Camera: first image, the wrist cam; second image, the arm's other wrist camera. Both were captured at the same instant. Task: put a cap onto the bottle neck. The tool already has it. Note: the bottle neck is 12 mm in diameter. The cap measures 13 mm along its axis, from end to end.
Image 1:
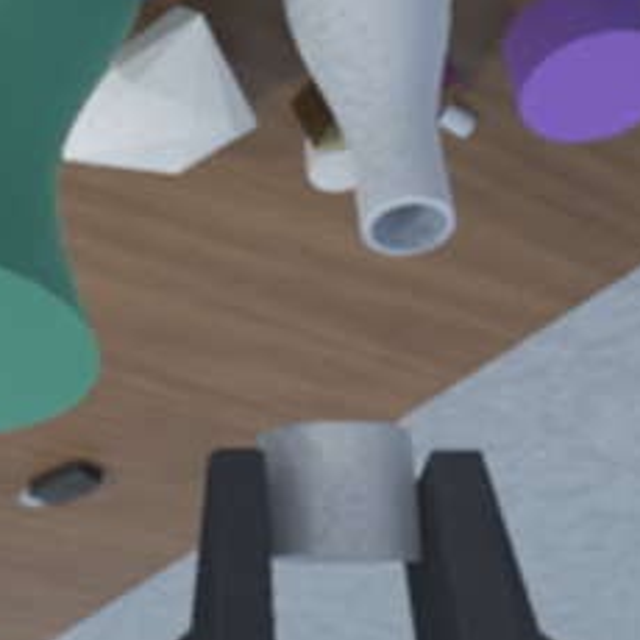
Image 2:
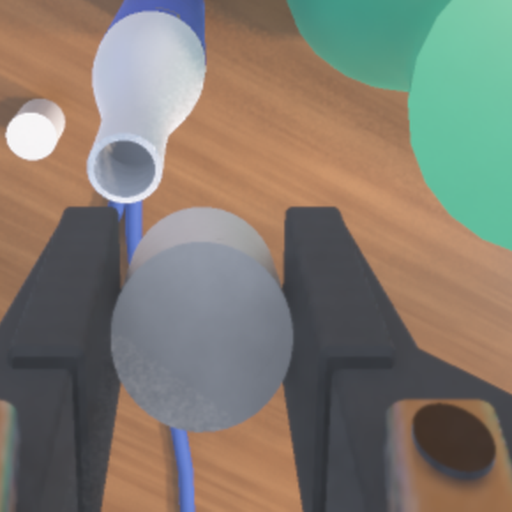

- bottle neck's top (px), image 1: (408, 227)
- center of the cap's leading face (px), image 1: (334, 434)
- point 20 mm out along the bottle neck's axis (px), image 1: (432, 359)
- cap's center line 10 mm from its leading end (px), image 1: (339, 525)
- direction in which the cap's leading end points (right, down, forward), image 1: [0.00, -0.93, 0.36]
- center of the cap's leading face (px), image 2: (202, 282)
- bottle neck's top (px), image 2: (124, 169)
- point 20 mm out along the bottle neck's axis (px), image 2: (106, 242)
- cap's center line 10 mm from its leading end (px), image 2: (201, 319)
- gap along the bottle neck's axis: 29.3 mm
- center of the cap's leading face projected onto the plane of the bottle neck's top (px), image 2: (202, 164)
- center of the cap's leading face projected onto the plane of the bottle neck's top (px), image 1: (313, 232)

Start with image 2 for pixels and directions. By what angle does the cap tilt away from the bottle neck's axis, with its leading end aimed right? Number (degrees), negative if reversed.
2

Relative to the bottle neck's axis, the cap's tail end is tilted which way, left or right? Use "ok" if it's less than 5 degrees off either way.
ok

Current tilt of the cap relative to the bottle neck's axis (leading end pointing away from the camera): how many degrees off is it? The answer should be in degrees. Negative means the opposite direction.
16

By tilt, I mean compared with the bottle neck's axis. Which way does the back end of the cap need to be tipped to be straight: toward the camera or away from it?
The back end needs to be tipped away from the camera.

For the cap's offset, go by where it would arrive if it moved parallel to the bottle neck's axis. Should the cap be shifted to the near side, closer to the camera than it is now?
No

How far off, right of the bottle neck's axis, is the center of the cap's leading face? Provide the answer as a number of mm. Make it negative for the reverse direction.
12.1

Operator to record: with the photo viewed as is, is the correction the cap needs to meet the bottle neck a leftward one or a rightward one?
Leftward

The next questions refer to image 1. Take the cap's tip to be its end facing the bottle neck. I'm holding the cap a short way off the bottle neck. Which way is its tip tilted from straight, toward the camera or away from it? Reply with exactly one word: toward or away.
toward

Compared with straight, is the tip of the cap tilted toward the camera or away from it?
The tip is tilted 16° toward the camera.
